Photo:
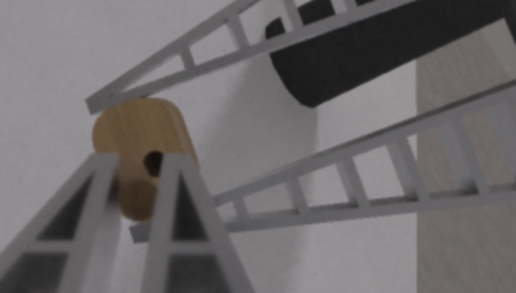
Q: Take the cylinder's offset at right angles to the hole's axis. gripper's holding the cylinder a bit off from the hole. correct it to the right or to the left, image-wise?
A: to the right
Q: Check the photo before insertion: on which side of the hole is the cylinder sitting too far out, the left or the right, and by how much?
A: The left, 2 mm
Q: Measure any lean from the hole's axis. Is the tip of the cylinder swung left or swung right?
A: It's swung left.
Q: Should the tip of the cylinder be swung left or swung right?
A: It should be swung right.
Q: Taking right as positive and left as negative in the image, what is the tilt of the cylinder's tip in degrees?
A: -7°
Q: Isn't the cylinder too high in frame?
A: Yes
